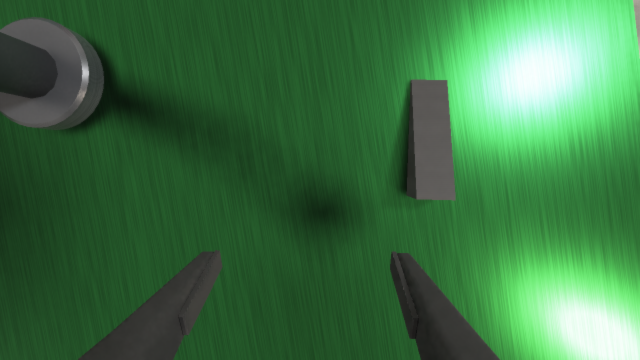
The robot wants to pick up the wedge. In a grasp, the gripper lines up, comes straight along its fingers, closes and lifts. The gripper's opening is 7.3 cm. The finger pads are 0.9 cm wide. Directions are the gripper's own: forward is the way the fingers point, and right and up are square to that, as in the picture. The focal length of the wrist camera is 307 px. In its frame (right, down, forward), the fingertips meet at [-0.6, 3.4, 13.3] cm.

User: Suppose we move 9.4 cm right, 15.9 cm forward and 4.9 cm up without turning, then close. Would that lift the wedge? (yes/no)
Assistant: yes

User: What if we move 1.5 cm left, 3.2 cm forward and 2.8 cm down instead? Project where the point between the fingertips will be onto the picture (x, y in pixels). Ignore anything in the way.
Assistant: [284, 263]

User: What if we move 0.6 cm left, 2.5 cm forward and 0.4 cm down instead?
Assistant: [297, 234]

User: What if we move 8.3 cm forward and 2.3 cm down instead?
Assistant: [314, 212]
